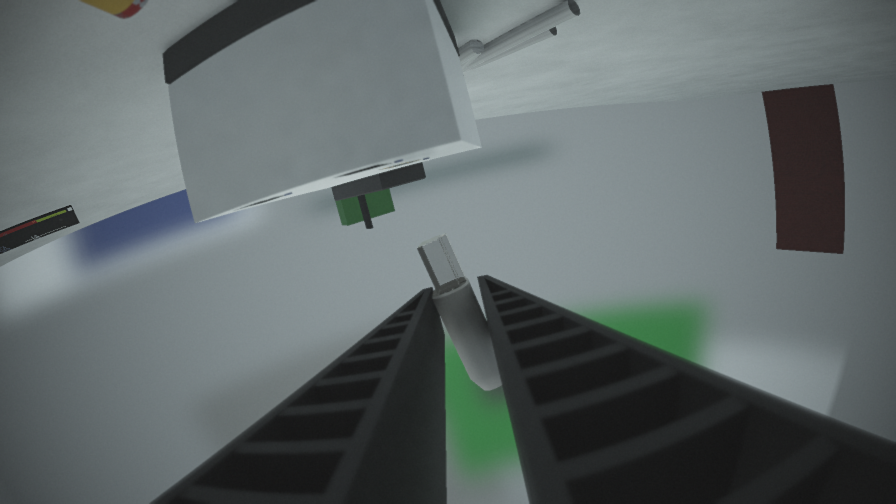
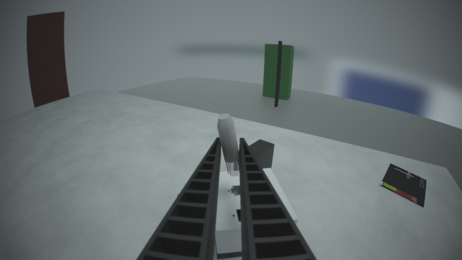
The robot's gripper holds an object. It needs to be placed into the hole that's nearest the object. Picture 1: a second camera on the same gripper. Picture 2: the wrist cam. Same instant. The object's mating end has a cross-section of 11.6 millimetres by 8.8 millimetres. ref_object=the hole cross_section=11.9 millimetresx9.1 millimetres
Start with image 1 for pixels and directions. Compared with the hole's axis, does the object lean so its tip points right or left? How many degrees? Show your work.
Tip at (428, 240)
50 mm back along its center line: (492, 380)
If it were straight, that would be at (466, 381)
The difference has a component of 24.9 px right
At about 3.01 px/mm, that's 24.9 / 3.01 = 8.3 mm
Its tail end leans asin(8.3 / 50) = 10° that way, so its tip points left
Answer: Left, 10 deg
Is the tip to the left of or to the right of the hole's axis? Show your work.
Tip at (428, 240), hole at (399, 165)
Gap along the axis ≈ 23.7 mm
Pushed straight in, it lands at (408, 162)
Its miss has a component of 10.1 px right
Scale that way ≈ 3.42 px/mm
Offset = 10.1 / 3.42 = 3.0 mm
Answer: Right
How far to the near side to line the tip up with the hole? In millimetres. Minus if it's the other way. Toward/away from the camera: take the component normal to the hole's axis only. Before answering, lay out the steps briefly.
Image 1: tip at (428, 240), hole at (399, 165)
Image 2: tip at (235, 171), hole at (238, 190)
Let g be the gap along the axis, d the offset away from image 1's camera, and s the offset to the right in image 1
s ≈ 3.0 mm
In image 1 it looks 23.6 mm out along the axis: 1.0 g + 0.03 d = 23.6
In image 2 it looks 15.2 mm out along the axis: 0.75 g + 0.66 d + 0.04 s = 15.2
Solving: g = 23.7 mm, d = -4.1 mm
Answer: -4.1
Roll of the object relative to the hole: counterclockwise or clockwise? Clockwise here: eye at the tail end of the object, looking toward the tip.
Clockwise
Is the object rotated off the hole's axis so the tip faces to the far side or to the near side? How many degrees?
Far side, 6 deg
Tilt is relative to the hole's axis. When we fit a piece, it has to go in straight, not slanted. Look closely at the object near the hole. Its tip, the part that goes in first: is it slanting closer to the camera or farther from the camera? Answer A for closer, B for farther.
B
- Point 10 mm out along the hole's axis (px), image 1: (407, 197)
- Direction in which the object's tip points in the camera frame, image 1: [-0.40, -0.91, -0.10]
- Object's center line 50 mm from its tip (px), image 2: (224, 116)
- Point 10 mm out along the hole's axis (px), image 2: (238, 181)
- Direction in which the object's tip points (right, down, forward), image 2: [0.16, 0.88, 0.44]
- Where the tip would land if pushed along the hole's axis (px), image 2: (234, 192)
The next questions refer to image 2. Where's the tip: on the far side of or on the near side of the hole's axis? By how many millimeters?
Near side, 4.0 mm
